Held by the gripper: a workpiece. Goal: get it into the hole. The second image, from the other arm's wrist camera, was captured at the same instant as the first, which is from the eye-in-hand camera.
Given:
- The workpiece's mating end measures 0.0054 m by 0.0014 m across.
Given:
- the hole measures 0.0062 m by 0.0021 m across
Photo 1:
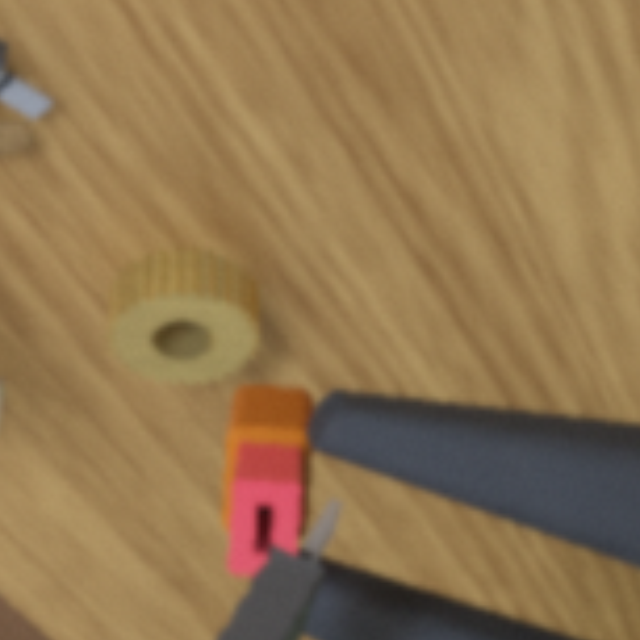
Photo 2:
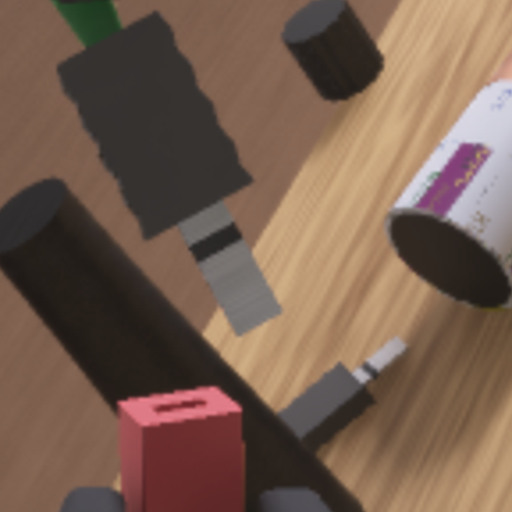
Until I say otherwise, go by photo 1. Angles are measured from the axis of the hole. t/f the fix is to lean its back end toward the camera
true

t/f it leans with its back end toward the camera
false

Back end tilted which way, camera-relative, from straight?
Away from the camera.

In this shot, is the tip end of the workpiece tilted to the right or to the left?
It's tilted to the right.

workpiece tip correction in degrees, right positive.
-21

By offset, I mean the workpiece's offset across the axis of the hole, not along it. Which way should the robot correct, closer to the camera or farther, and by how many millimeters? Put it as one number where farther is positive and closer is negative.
+5.9 mm

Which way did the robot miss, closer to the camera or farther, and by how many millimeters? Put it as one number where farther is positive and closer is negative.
-5.9 mm

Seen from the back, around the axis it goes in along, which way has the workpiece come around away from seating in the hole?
Clockwise

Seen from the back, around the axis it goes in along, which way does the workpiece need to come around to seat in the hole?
Counterclockwise

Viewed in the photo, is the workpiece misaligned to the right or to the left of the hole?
Right

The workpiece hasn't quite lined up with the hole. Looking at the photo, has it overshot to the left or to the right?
It has overshot to the right.

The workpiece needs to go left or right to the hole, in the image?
Left
